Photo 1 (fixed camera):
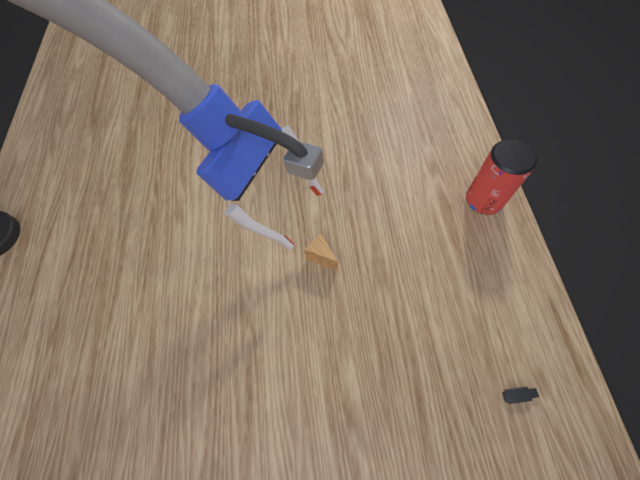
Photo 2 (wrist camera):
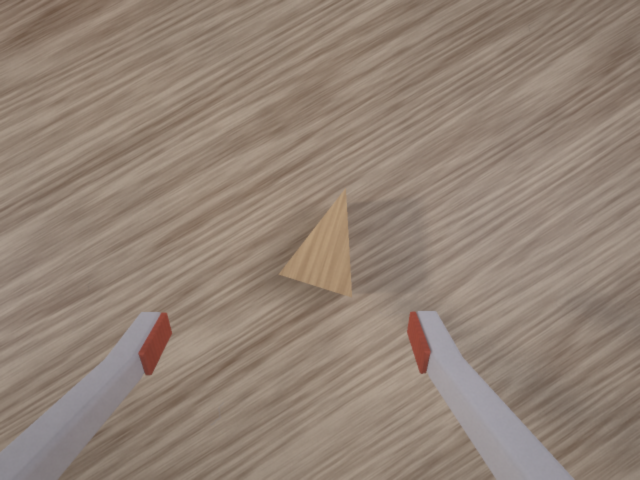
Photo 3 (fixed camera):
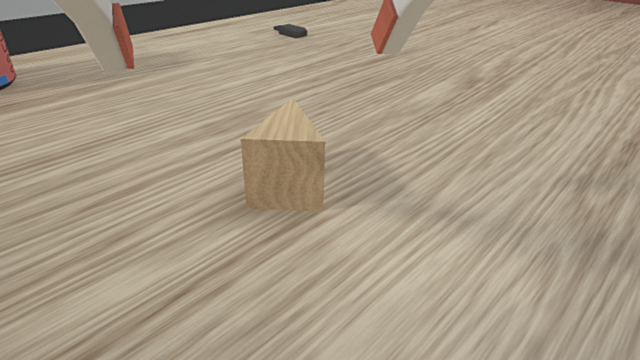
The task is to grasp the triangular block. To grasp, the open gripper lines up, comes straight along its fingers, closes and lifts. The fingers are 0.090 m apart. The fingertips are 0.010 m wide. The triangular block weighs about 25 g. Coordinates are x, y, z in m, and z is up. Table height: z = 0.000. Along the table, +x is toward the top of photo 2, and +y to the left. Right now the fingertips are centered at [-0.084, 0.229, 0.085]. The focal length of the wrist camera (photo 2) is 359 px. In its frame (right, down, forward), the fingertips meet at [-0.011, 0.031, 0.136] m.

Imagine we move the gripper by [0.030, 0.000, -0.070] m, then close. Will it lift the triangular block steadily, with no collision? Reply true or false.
true

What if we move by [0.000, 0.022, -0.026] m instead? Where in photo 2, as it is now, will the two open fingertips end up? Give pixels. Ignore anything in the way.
[142, 316] and [343, 315]

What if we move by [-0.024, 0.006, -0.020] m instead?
[172, 375] and [383, 374]

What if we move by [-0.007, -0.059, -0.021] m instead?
[324, 333] and [530, 333]

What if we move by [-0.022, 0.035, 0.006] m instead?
[59, 390] and [315, 388]

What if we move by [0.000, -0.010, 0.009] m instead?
[188, 325] and [443, 324]

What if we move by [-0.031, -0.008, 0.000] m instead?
[188, 409] and [432, 408]

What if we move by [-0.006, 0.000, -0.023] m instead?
[190, 330] and [395, 329]
